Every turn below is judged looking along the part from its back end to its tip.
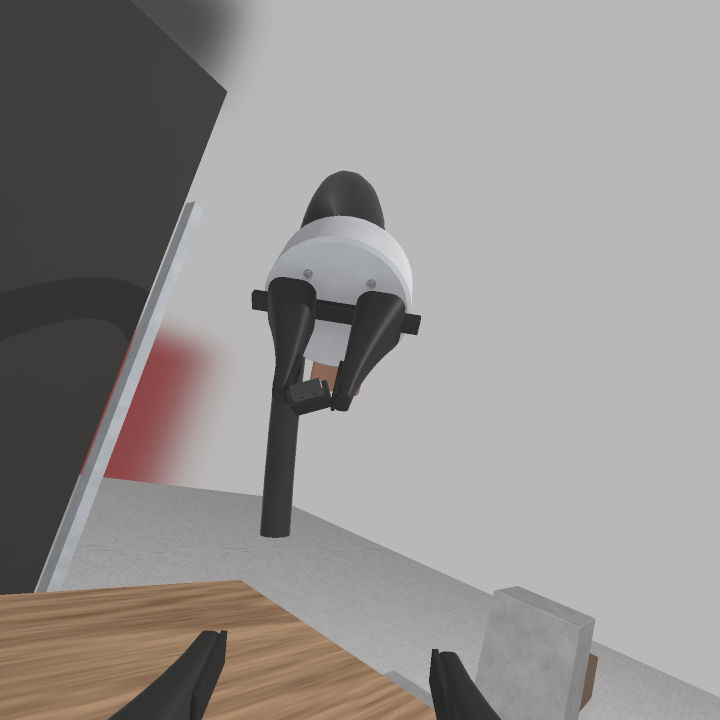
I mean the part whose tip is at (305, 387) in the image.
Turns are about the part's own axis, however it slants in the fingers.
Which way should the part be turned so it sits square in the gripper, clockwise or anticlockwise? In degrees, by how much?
anticlockwise, 24.5 degrees
